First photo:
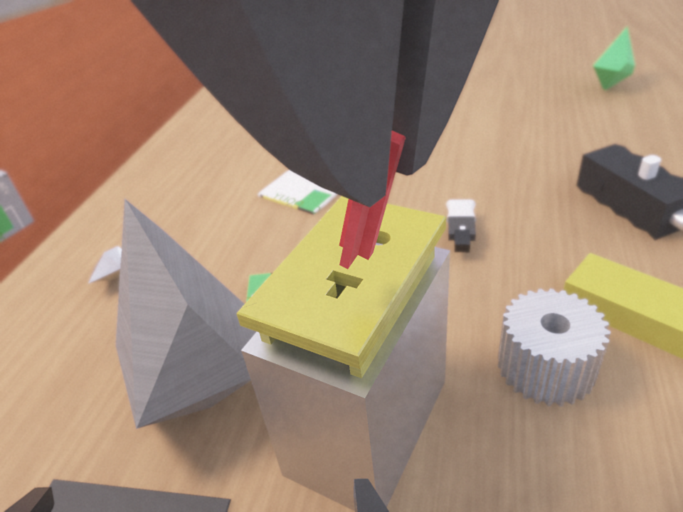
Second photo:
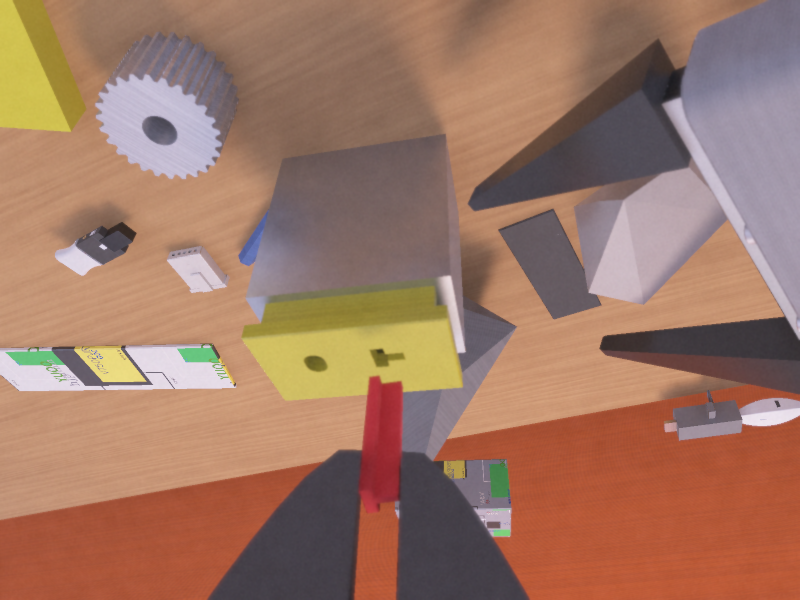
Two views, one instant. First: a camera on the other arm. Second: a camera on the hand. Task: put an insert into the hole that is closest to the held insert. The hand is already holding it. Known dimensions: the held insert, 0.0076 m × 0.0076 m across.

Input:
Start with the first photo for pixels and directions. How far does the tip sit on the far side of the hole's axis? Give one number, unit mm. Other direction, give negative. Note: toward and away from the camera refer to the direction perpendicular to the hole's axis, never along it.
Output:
-3.8
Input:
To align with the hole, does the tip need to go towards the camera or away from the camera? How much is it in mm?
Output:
away, 3.8 mm
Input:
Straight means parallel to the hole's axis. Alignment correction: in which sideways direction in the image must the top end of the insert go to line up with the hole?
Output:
Left
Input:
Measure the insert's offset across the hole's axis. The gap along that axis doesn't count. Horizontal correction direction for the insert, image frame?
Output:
left
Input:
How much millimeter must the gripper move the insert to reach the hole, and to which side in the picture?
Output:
3.4 mm to the left
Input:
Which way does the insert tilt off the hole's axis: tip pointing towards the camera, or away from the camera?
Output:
away
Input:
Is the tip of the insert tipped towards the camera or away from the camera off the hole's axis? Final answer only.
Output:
away
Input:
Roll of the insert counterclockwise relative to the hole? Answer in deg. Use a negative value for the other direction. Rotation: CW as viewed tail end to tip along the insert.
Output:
1
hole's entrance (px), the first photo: [339, 285]
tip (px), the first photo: [351, 256]
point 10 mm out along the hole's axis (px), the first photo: [335, 254]
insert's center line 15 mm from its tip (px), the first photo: [361, 211]
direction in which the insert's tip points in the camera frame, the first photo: [-0.13, 0.62, 0.77]
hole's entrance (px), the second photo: [388, 357]
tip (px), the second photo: [387, 385]
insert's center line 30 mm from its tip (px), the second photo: [381, 483]
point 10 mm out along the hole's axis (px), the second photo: [386, 389]
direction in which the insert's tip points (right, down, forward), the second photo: [0.02, -0.55, 0.84]
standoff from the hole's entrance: 11.7 mm
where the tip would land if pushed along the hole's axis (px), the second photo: [389, 346]
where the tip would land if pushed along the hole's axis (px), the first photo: [355, 293]
